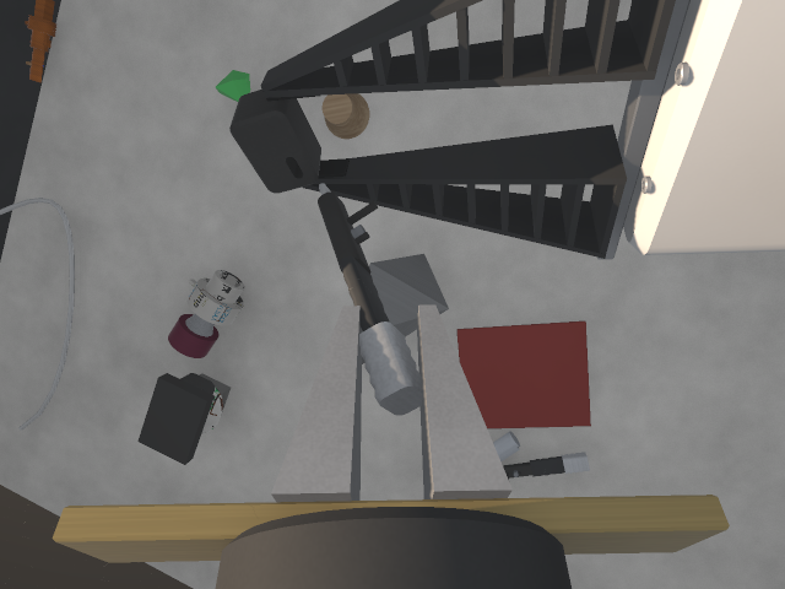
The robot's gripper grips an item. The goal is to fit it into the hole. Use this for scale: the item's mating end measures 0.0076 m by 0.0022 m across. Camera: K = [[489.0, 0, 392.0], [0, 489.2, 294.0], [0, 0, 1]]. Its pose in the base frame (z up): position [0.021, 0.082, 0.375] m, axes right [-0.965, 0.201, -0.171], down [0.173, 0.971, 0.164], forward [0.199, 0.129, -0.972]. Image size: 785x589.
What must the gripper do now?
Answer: Tilt the item's rear end 16 deg to the left and 6 deg away from the viewer, pivoting on its tip. Roll it 10 deg clockwise, as seen from its rear end. Shift the item 10.9 mm to the left and 5.9 mm toward the viewer. Then slide it straight in.
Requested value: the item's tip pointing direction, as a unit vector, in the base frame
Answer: [0.29, -0.69, -0.66]
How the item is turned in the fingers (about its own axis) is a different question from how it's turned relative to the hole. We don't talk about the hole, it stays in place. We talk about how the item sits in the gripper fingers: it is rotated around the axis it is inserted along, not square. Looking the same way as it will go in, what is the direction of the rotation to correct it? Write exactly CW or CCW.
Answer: CW
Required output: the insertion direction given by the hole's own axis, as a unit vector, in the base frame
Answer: [0.00, -0.69, -0.72]
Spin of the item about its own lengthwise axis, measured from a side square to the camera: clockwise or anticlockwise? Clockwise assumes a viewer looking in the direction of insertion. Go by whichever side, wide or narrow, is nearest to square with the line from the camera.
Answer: anticlockwise
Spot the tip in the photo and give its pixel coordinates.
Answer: x=326, y=190
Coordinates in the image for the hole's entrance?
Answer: x=294, y=167
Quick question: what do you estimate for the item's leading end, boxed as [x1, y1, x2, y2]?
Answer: [318, 182, 334, 198]
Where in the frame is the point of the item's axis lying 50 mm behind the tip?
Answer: x=368, y=303
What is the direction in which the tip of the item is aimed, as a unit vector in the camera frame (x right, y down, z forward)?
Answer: [-0.31, -0.73, 0.61]
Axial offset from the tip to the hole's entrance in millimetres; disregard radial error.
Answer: 1.4 mm
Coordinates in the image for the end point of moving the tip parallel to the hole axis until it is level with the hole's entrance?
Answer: x=326, y=188
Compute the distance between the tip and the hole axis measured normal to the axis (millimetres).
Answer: 12.4 mm
